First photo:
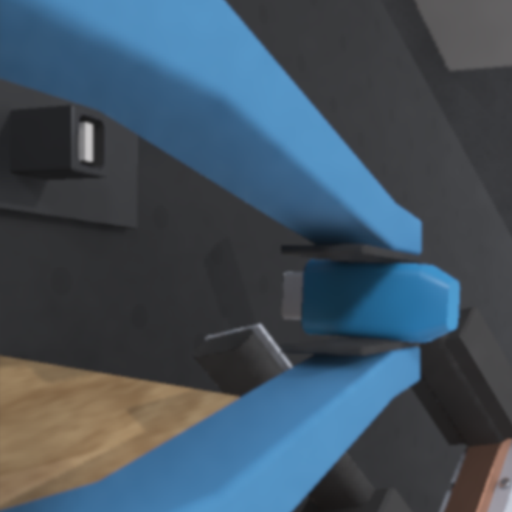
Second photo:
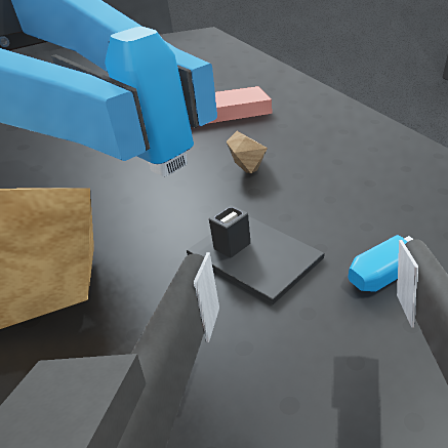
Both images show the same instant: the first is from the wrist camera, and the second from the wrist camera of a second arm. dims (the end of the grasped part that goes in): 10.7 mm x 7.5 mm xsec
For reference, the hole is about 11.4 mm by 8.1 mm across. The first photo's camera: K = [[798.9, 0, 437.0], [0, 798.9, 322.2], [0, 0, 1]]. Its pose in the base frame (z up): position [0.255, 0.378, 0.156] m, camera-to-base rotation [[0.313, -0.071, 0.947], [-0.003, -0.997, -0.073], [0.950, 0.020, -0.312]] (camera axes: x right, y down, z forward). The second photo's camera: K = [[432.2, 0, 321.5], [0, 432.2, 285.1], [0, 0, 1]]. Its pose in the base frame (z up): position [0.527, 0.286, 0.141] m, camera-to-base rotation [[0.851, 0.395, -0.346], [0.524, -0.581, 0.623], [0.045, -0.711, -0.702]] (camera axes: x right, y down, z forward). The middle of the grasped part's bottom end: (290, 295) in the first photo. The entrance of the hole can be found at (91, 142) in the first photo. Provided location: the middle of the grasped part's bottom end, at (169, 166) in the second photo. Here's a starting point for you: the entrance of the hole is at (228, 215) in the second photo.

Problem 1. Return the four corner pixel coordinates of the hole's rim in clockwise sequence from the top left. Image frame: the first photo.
(78, 113), (104, 121), (103, 169), (78, 163)
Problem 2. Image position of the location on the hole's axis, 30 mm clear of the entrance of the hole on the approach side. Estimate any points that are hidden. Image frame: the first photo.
(202, 135)
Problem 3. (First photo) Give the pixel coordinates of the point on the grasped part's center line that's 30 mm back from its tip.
(412, 302)
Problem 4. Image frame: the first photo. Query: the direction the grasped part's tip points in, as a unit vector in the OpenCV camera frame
[-0.95, -0.07, 0.31]
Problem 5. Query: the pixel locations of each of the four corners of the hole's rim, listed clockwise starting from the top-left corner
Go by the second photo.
(213, 218), (230, 206), (243, 213), (226, 224)
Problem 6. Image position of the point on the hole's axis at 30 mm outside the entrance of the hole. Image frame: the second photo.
(220, 155)
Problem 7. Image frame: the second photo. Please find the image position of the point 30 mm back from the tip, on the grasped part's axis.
(144, 71)
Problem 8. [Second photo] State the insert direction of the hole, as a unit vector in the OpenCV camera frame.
[-0.04, 0.71, 0.70]
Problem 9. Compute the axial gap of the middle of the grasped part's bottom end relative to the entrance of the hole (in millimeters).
44.6 mm
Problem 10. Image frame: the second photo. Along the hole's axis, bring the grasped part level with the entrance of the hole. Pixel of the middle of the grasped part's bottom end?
(192, 267)
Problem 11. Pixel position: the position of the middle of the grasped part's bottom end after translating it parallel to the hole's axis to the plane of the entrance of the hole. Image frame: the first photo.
(129, 293)
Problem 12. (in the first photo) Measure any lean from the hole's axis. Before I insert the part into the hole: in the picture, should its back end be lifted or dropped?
Lifted
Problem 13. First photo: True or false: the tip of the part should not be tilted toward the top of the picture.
True
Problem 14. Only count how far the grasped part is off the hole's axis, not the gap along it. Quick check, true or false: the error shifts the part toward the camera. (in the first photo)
False
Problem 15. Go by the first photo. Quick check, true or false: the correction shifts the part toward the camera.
True
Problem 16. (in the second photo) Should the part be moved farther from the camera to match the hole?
Yes
